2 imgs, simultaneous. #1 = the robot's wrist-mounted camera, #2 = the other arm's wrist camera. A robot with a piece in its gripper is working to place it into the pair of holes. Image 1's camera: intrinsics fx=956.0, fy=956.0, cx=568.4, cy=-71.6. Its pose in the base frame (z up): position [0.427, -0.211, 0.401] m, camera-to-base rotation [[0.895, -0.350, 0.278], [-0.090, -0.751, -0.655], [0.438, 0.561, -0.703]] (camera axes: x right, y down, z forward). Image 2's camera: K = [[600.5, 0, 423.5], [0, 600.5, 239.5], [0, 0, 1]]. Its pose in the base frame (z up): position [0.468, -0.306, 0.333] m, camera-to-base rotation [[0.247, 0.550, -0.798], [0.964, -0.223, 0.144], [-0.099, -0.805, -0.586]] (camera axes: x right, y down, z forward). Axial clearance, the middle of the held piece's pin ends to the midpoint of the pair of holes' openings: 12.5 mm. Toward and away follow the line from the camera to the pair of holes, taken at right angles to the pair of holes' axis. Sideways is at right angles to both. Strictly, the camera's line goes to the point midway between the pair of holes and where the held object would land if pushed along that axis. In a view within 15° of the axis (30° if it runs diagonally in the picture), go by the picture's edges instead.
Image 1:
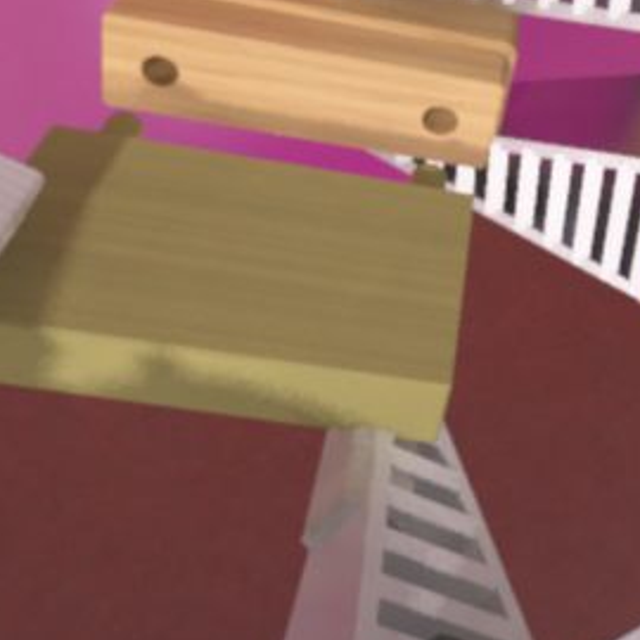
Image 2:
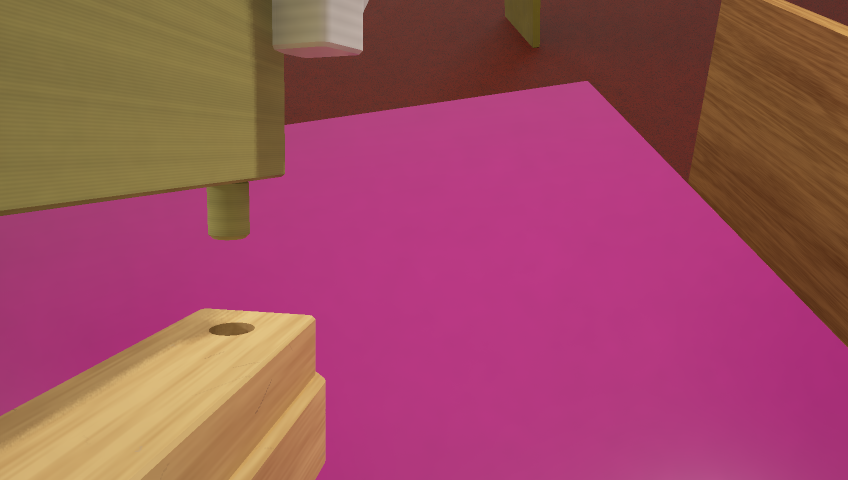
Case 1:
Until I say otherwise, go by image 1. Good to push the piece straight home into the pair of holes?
Yes. It's lined up and straight, so slide it straight in.
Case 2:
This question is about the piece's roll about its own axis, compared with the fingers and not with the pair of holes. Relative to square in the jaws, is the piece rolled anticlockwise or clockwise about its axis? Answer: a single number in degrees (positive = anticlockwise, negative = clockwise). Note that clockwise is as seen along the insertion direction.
22
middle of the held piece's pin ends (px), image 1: (281, 148)
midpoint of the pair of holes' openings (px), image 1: (302, 96)
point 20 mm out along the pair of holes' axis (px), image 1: (267, 183)
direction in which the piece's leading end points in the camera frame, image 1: [0.00, -0.47, 0.88]
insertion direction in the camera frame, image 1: [0.00, -0.47, 0.88]
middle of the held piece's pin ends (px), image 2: (124, 272)
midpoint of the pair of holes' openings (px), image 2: (131, 395)
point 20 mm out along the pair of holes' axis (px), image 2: (121, 194)
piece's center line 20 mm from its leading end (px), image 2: (113, 57)
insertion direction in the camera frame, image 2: [-0.03, 0.99, 0.15]
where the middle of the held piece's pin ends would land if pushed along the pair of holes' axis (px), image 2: (130, 395)
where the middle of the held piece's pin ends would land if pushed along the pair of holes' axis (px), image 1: (301, 96)
